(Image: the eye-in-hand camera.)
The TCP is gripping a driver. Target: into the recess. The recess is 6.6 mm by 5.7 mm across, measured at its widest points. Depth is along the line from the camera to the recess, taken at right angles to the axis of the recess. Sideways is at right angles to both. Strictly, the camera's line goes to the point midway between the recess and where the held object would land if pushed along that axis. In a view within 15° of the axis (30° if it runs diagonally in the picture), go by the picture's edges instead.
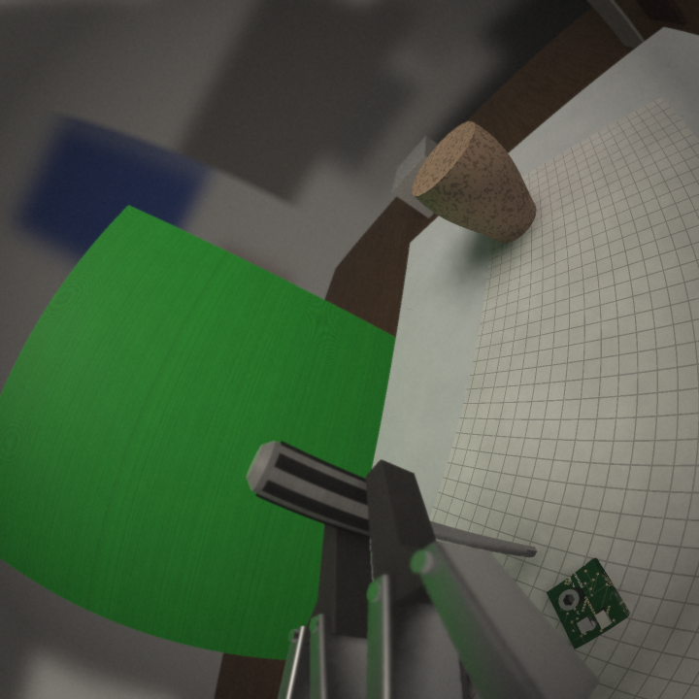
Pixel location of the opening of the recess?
(568,599)
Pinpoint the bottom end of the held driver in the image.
(532,552)
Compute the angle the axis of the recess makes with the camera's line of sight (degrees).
23 degrees
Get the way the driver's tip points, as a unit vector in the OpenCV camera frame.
[0.85, 0.48, 0.19]
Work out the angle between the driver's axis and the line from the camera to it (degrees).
33 degrees
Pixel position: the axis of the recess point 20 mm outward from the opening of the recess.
(552,607)
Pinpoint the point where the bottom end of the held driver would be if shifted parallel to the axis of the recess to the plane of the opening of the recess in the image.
(538,551)
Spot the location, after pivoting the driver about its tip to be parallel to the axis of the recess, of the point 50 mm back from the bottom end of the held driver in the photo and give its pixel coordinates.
(474,555)
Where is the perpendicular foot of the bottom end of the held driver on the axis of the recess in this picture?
(563,602)
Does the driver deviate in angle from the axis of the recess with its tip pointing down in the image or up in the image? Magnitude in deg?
down, 9 degrees
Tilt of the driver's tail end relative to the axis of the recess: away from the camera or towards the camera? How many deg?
away, 3 degrees
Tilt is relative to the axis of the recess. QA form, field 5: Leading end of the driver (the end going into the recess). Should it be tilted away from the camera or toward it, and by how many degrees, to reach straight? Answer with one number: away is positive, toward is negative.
3°
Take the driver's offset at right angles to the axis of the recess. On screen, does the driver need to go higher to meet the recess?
No
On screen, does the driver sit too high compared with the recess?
Yes
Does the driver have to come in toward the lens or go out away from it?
in
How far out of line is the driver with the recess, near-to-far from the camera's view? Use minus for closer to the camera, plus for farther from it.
+13.9 mm
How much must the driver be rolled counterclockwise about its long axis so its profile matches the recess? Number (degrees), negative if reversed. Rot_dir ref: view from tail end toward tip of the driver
-1
